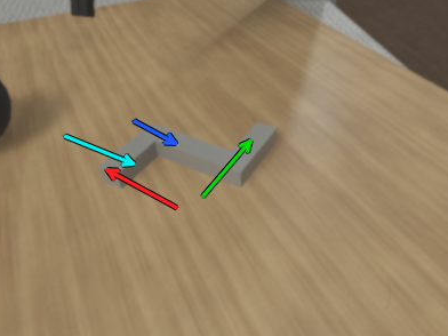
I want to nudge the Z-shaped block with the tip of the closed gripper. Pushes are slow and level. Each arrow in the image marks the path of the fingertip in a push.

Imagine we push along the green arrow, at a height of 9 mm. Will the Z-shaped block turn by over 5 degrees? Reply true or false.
true
